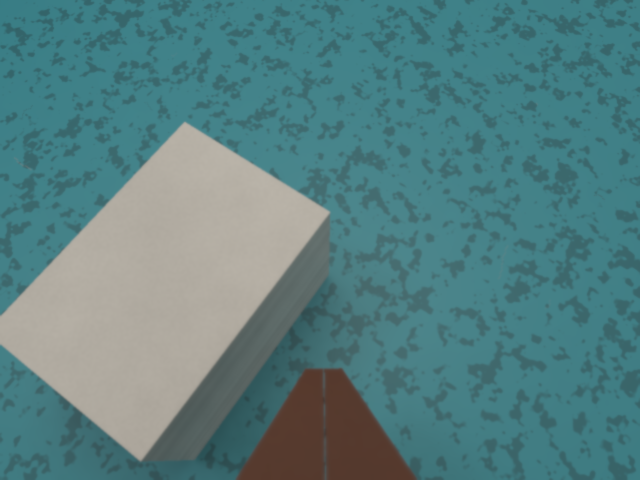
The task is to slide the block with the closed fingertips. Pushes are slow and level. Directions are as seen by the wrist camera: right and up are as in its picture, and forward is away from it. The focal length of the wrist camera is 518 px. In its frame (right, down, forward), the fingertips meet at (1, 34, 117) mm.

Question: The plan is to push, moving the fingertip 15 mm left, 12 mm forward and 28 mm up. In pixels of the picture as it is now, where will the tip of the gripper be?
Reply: (261, 264)

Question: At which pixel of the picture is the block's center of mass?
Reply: (189, 297)

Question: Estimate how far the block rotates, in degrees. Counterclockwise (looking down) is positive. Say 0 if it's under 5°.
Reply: 19
